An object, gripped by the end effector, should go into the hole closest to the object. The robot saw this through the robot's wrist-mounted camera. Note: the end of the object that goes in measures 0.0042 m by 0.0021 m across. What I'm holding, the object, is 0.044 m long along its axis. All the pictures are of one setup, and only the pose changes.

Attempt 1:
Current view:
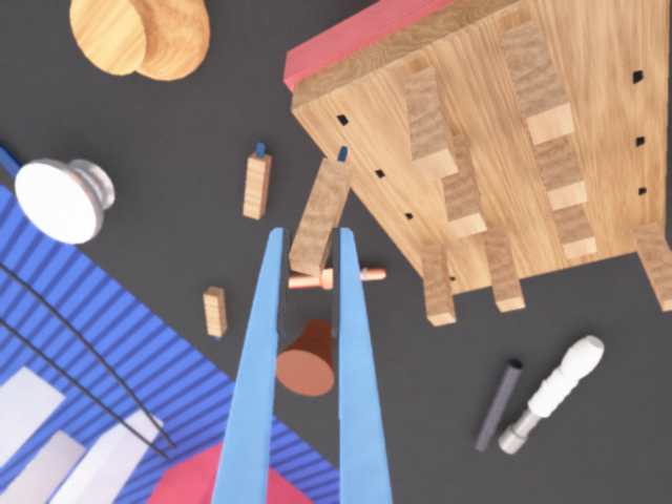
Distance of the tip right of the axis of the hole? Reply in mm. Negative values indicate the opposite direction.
0.8

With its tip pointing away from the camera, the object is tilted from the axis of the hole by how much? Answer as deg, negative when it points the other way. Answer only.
-11

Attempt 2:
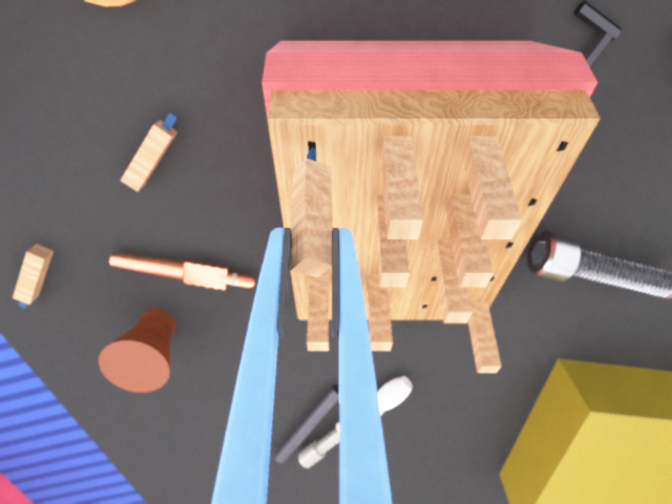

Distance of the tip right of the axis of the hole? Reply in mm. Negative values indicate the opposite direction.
0.0

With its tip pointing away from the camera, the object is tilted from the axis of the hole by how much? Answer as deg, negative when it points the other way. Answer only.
-7

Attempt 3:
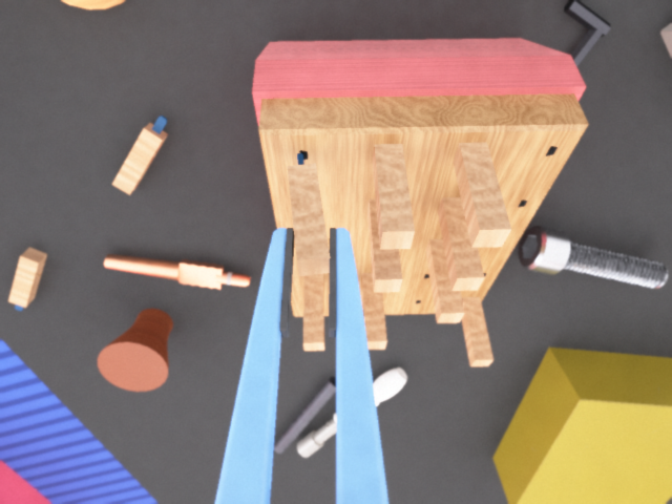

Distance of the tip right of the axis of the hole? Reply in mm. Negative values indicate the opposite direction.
-1.3

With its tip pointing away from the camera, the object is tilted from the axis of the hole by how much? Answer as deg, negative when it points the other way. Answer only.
0

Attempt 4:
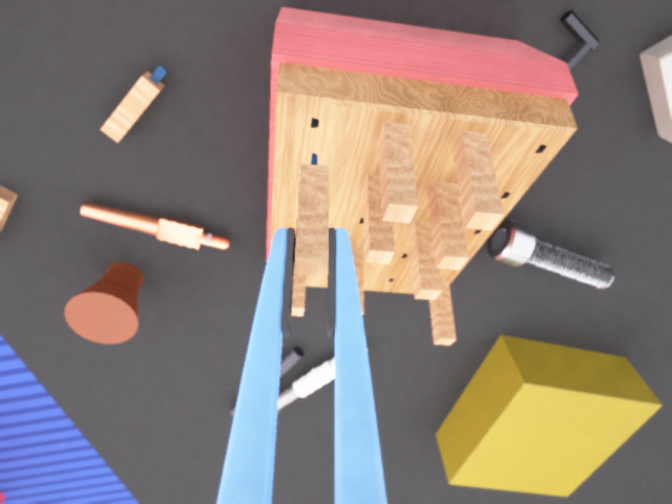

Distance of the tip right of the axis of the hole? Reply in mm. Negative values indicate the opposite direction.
0.3

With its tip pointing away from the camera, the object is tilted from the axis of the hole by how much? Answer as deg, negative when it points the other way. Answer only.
2

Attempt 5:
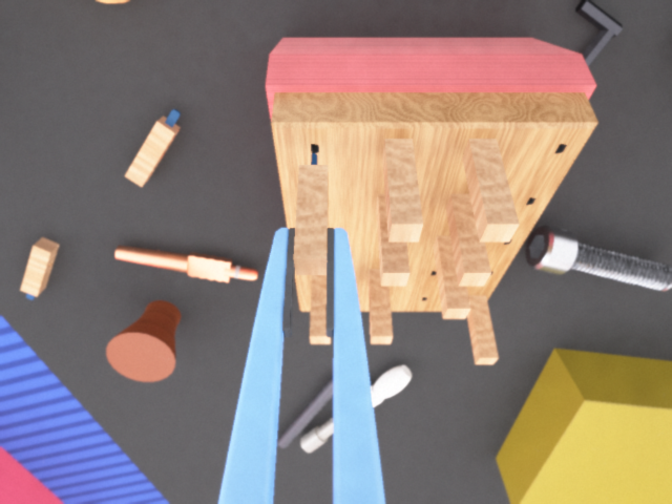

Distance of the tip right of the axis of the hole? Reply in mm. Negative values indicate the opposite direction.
0.0

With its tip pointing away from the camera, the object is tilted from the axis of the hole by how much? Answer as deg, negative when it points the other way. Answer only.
0

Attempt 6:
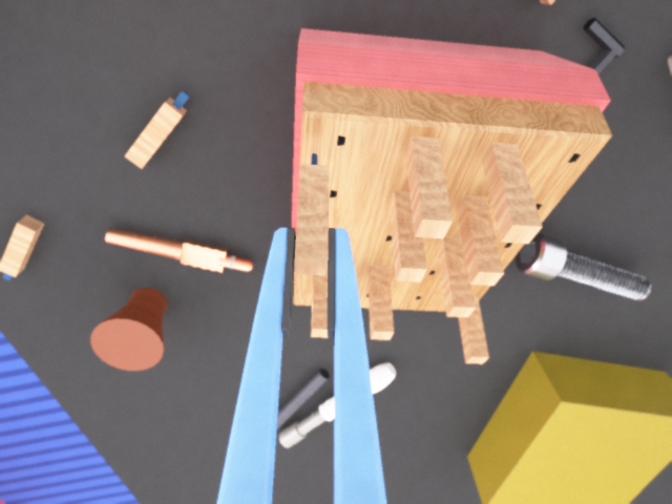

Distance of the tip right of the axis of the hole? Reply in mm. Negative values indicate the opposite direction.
-9.2

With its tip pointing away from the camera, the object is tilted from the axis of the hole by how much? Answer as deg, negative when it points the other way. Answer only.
0

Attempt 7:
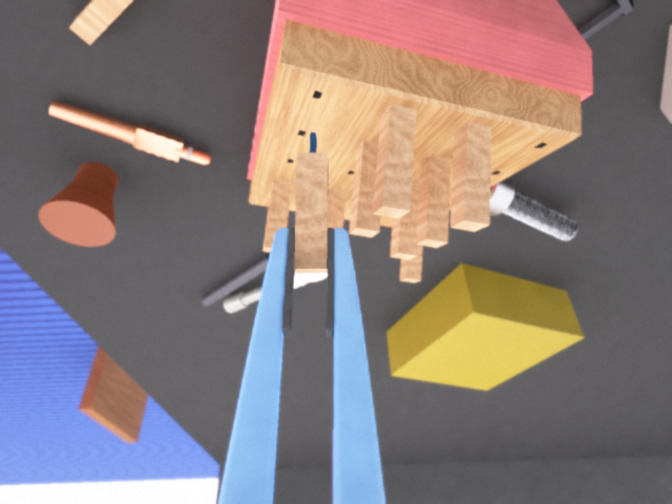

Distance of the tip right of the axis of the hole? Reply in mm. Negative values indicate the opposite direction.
0.1

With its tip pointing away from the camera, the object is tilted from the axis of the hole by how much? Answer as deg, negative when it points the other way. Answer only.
-1

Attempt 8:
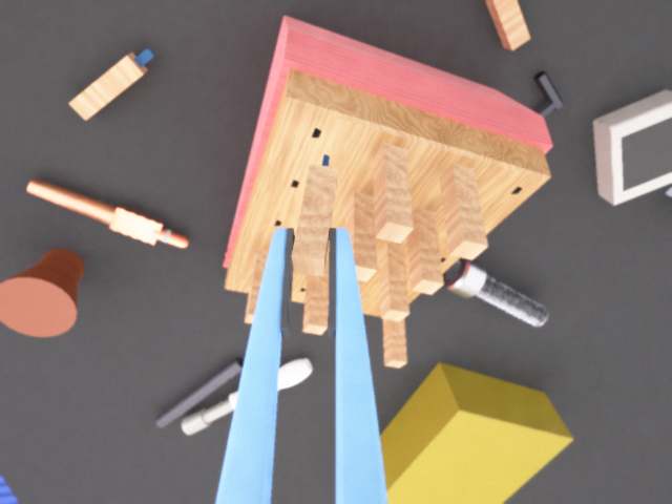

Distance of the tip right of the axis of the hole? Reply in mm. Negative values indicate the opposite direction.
3.9

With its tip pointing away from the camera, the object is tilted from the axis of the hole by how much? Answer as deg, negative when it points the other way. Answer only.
0
